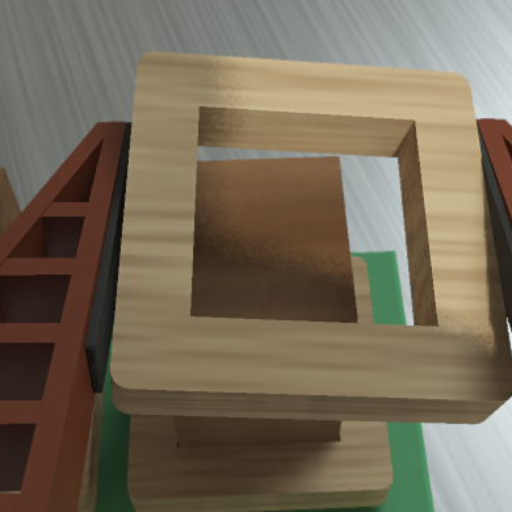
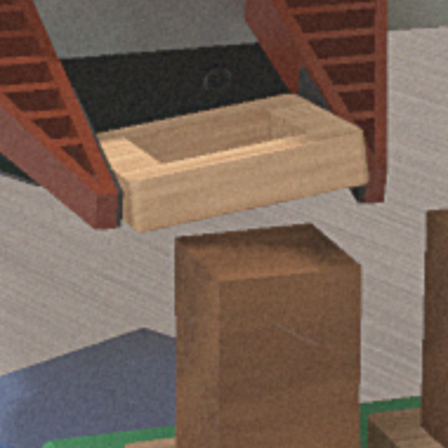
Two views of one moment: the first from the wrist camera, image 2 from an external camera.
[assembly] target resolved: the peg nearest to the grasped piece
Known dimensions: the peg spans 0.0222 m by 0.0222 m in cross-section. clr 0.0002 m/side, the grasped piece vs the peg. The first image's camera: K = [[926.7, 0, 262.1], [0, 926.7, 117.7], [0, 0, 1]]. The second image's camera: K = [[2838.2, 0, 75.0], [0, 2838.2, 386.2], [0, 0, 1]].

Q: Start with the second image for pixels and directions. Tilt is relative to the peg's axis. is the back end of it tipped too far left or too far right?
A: left
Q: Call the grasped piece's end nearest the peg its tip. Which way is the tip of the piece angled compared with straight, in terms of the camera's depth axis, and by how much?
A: Toward the camera, 3°
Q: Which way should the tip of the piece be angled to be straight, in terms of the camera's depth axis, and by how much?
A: Away from the camera, 3°
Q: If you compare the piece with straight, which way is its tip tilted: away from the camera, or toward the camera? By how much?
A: Toward the camera, 3 degrees
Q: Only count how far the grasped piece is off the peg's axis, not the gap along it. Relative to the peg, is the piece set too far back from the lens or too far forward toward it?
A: Too far back from the lens, 4.9 mm.
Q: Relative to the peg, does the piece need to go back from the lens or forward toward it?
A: Forward toward the lens, 4.9 mm.
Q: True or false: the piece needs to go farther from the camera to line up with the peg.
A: False
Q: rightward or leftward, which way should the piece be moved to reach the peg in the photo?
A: rightward
